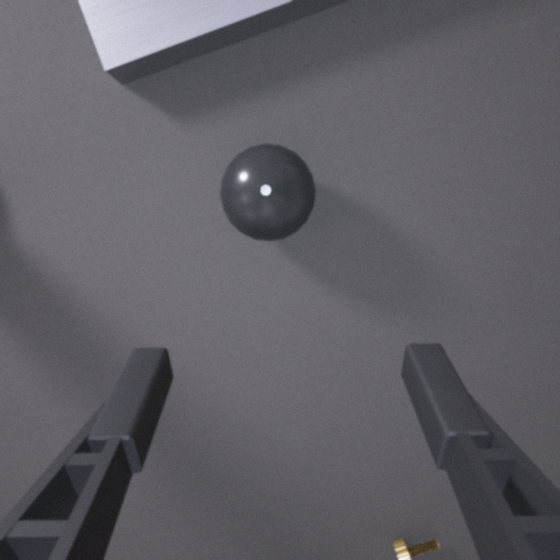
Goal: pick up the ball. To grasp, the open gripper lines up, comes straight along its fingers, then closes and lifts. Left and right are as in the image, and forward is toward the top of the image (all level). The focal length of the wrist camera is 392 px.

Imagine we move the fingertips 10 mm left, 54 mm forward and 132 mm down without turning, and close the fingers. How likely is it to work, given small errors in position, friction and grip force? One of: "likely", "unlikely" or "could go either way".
likely
